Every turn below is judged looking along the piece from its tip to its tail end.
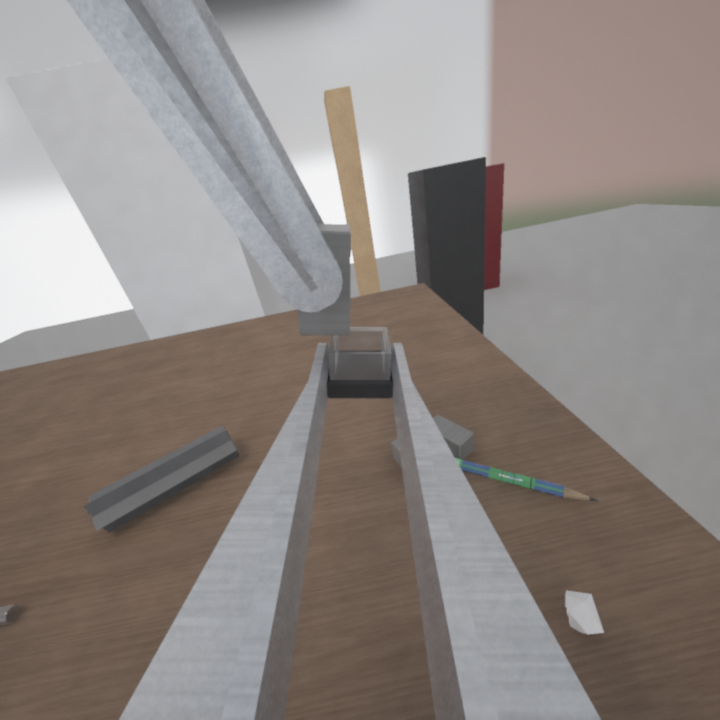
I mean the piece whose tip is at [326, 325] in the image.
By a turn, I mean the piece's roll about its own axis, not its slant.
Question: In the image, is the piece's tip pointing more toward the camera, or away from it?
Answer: Away
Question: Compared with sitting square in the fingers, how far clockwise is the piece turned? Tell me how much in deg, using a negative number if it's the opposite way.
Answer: -1
